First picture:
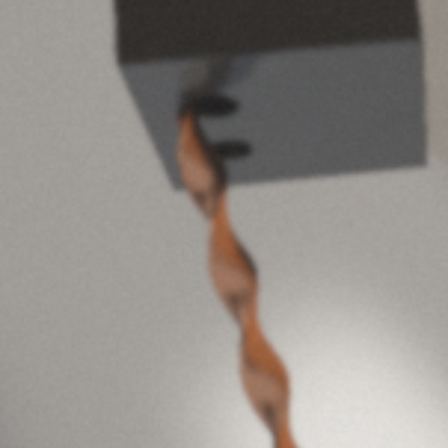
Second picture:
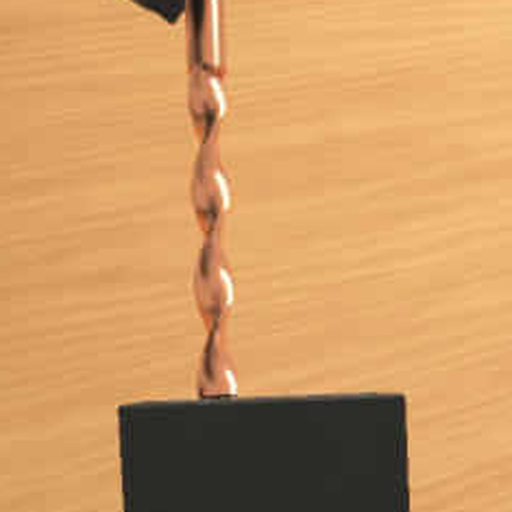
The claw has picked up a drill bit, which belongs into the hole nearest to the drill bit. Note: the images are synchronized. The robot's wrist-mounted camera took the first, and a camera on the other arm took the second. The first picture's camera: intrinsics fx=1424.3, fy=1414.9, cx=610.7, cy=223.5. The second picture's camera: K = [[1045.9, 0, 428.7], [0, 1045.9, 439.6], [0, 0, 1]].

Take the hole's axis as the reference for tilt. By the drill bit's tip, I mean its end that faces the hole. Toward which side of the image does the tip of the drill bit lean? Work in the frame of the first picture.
Left
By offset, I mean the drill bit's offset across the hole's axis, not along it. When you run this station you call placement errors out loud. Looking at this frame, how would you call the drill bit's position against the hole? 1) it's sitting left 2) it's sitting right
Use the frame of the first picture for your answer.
1
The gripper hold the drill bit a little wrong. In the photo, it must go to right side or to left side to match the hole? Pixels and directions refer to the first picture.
Right side
